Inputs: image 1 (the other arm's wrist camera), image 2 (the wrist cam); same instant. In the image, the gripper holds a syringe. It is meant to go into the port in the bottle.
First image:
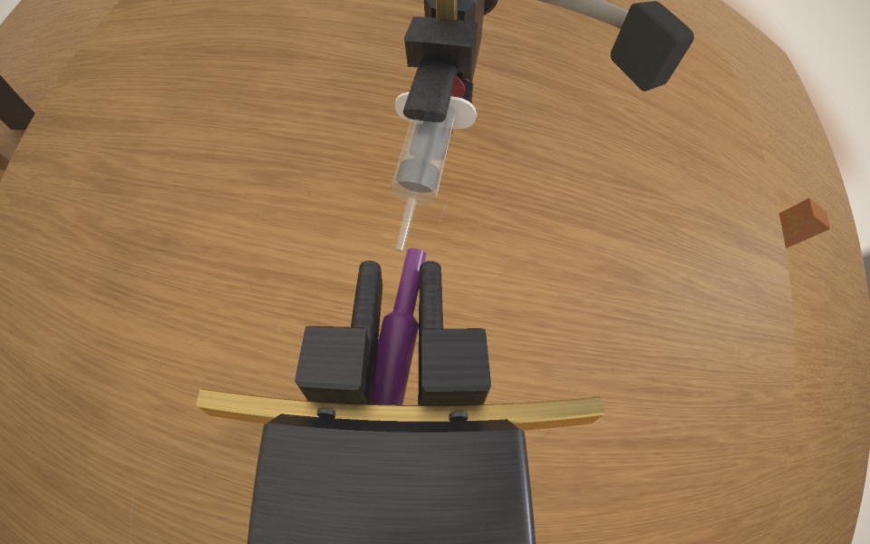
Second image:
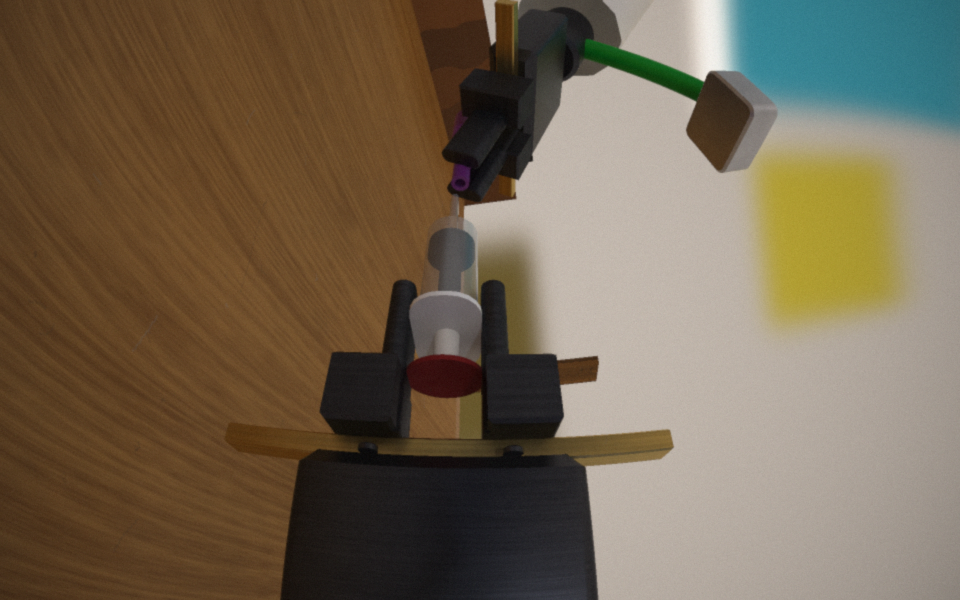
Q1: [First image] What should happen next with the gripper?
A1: Shift the syringe 6.3 mm to the right and 3.4 mm nearer to the camera. Then push it straight in.
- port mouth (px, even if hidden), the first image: [416, 252]
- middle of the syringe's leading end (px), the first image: [399, 250]
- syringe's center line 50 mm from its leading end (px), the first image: [426, 142]
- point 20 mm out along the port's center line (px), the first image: [427, 204]
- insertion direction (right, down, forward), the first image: [-0.19, 0.93, -0.31]
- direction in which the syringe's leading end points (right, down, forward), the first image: [-0.19, 0.94, -0.28]
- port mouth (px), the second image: [460, 183]
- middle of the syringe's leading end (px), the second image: [454, 197]
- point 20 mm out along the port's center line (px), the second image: [456, 213]
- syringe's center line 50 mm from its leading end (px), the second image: [449, 287]
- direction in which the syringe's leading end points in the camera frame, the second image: [-0.01, -0.76, 0.65]
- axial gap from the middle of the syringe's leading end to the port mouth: 0.2 mm
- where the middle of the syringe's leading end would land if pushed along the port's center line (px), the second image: [454, 196]
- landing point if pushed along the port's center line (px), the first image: [399, 251]
